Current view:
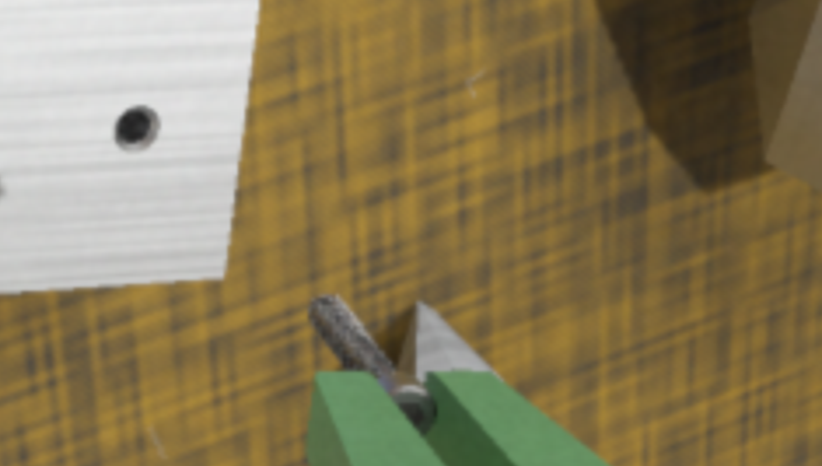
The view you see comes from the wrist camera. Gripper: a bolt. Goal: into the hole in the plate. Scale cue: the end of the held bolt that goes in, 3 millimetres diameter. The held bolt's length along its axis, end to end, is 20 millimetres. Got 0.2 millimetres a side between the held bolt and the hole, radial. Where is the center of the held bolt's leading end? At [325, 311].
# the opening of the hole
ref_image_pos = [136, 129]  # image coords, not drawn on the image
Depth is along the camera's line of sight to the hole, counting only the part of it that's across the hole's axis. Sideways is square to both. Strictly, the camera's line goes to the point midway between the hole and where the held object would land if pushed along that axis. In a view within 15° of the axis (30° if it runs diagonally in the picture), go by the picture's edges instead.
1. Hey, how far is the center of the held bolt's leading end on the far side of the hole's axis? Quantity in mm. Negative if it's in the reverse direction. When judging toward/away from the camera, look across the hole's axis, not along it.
2
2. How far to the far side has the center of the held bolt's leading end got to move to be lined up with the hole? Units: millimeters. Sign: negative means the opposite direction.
-2
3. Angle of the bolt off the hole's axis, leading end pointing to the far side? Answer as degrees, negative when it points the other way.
9
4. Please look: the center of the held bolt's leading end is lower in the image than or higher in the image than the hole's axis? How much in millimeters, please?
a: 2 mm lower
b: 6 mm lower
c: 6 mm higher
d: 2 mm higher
a
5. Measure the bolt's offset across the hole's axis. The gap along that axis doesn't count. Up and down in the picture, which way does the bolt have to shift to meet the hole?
Up
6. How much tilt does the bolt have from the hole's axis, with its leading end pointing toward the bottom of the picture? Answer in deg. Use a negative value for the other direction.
-7
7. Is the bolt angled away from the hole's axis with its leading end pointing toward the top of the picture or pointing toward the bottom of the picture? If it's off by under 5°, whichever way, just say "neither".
up
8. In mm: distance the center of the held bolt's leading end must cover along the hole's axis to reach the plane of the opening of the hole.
38 mm
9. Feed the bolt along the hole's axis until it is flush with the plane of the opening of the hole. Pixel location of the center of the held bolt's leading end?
[133, 157]
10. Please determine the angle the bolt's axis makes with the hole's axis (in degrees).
11°
